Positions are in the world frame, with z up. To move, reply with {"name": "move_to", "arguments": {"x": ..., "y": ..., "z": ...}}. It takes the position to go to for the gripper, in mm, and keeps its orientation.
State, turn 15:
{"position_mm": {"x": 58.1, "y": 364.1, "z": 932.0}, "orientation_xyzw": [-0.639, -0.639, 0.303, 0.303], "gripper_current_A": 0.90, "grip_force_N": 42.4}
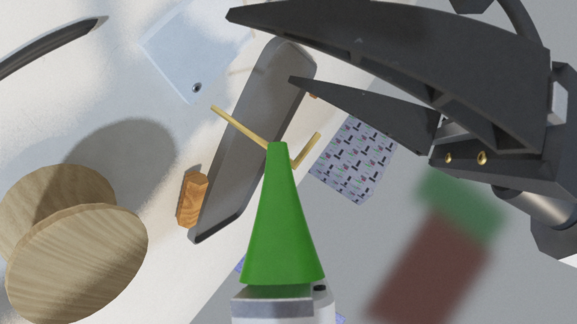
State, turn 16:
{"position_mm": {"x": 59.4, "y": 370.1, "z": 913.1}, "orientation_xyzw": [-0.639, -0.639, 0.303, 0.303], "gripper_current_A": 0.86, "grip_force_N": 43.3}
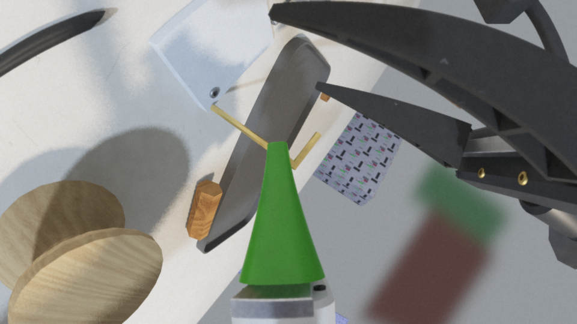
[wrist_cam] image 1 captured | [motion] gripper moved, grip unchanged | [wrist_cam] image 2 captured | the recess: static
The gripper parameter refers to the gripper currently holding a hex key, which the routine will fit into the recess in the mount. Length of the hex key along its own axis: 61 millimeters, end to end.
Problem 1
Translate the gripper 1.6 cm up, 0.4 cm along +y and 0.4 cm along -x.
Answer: {"name": "move_to", "arguments": {"x": 55.4, "y": 374.1, "z": 929.1}}
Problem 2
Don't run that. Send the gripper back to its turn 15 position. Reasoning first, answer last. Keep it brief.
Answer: Now at {"x": 59.4, "y": 370.1, "z": 913.1}
Move by {"x": -1.3, "y": -6.0, "z": 18.9}
x: 59.4 - 1.3 = 58.1
y: 370.1 - 6.0 = 364.1
z: 913.1 + 18.9 = 932.0
Answer: {"name": "move_to", "arguments": {"x": 58.1, "y": 364.1, "z": 932.0}}
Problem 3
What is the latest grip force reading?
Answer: 43.3 N
